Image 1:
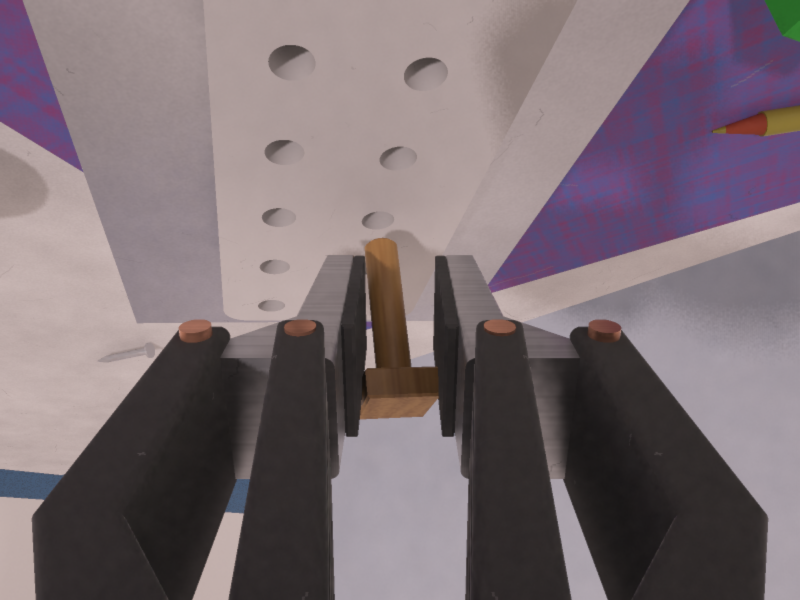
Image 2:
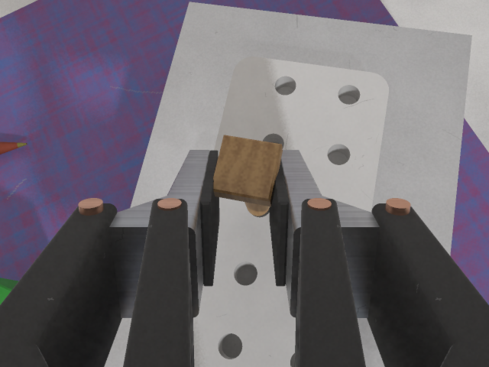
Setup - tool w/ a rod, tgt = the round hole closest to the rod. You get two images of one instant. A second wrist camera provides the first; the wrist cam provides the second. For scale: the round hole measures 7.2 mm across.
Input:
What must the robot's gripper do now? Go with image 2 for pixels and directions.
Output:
Shift the rod 1.5 mm up in the image. Then guide it straight in.
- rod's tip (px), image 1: (380, 244)
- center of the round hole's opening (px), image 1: (377, 220)
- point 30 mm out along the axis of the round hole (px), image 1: (391, 346)
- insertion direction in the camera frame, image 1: [-0.10, -0.90, 0.43]
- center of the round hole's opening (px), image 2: (259, 206)
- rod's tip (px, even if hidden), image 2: (258, 205)
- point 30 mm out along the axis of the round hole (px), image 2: (251, 177)
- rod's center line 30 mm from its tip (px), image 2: (248, 174)
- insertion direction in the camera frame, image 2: [0.10, 0.29, 0.95]
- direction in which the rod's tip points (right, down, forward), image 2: [0.10, 0.29, 0.95]
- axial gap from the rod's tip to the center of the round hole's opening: 7.0 mm
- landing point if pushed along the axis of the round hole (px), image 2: (259, 210)
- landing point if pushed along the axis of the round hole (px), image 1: (377, 217)
